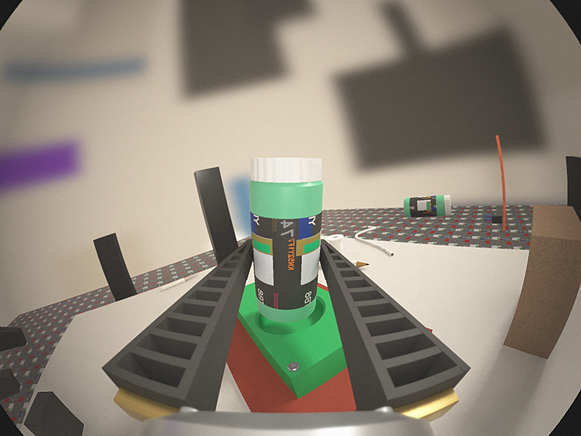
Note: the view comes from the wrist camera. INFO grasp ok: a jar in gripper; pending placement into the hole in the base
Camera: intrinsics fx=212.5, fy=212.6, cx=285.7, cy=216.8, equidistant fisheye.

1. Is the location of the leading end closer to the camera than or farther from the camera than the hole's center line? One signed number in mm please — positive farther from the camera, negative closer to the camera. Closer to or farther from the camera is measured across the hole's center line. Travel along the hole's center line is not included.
-6

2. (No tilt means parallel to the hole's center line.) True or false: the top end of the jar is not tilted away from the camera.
True

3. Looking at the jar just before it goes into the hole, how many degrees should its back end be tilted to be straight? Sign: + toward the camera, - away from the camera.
-8.8°

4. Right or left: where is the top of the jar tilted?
right

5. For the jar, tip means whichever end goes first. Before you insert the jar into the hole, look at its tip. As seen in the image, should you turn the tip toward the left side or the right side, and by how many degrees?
The right side, 11.4 degrees
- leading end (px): (286, 304)
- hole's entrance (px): (289, 311)
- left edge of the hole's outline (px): (257, 318)
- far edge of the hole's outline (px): (285, 295)
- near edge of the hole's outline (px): (295, 330)
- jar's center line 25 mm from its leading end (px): (286, 276)
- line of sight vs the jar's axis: 50.3°
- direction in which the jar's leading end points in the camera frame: [0.00, 0.96, 0.28]
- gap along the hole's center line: 10 mm
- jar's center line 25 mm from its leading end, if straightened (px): (278, 275)
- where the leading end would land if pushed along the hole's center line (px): (289, 315)
